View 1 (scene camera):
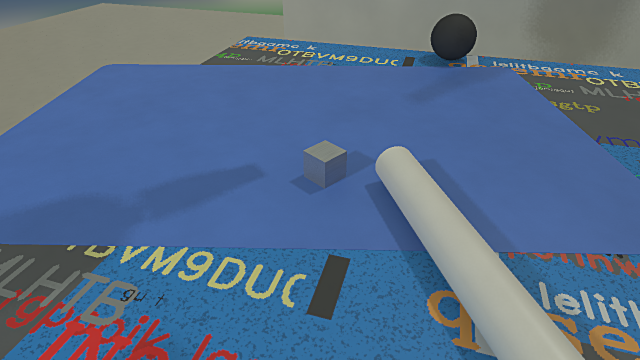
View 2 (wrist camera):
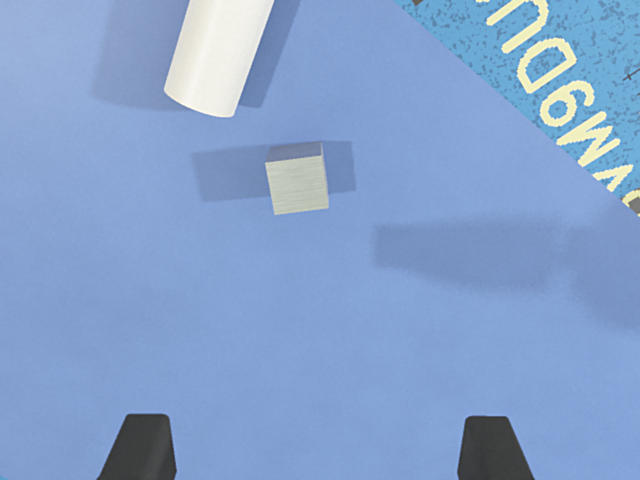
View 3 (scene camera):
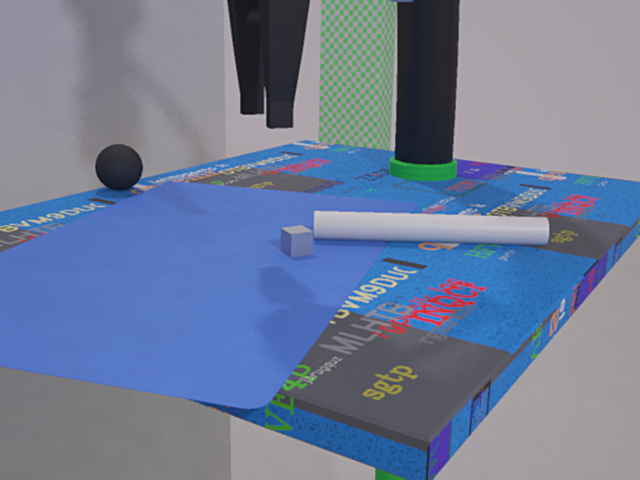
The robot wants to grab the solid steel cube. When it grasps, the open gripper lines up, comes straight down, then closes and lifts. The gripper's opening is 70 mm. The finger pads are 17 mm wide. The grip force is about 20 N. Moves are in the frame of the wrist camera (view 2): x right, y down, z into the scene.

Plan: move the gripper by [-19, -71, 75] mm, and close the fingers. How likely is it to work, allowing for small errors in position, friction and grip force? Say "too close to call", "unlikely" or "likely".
too close to call
